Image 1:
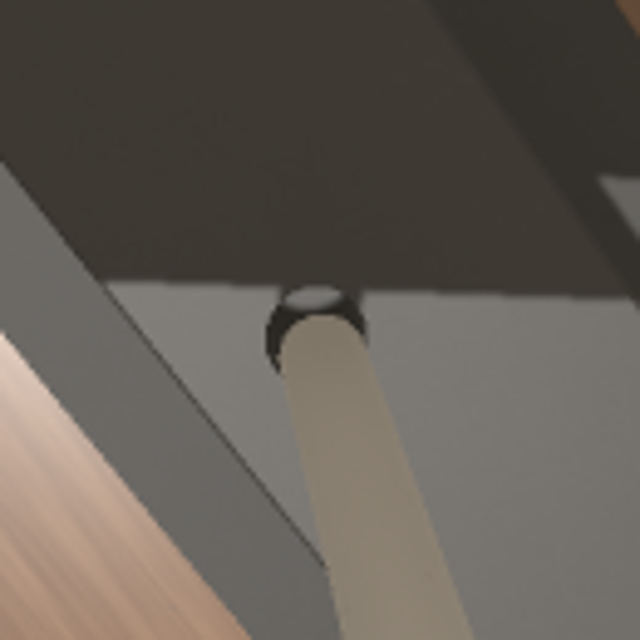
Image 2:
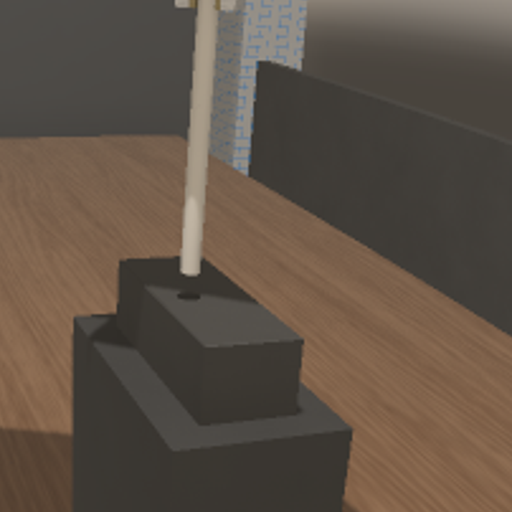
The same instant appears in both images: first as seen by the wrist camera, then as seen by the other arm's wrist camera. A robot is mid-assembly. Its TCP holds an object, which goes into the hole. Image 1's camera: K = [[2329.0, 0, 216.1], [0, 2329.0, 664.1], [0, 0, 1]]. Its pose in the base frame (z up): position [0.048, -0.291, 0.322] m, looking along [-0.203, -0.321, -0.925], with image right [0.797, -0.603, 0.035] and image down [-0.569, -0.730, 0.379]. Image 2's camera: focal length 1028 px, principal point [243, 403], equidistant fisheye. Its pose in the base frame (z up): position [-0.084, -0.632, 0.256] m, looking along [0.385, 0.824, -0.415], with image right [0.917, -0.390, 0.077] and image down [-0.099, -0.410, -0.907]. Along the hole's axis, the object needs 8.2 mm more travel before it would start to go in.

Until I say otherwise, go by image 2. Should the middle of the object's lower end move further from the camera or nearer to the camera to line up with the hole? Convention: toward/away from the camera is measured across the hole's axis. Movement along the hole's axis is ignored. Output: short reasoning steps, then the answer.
Image 2: tip at [190, 271], hole at [188, 296]
Image 1: tip at [322, 357], hole at [316, 338]
Let g be the gap along the axis, d the offset away from image 2's camera, and s the offset to the right in image 2
s ≈ 0.0 mm
In image 2 it looks 8.0 mm out along the axis: 0.95 g + 0.32 d = 8.0
In image 1 it looks 1.4 mm out along the axis: 0.26 g - 0.97 d + 0.02 s = 1.4
Solving: g = 8.2 mm, d = 0.7 mm
=> Nearer

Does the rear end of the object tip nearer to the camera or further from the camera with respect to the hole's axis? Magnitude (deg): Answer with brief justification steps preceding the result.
If it were straight, the object would be seen about 73° from end-on
It's seen about 73° from end-on
Its rear end leans 73 - 73 = 0°
=> 0 degrees
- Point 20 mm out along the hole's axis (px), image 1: [338, 410]
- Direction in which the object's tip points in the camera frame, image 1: [-0.03, -0.38, 0.92]
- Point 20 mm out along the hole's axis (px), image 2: [192, 237]
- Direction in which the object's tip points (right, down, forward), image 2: [-0.08, 0.91, 0.41]
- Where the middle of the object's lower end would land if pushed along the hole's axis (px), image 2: [188, 295]
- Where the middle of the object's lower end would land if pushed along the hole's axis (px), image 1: [314, 329]
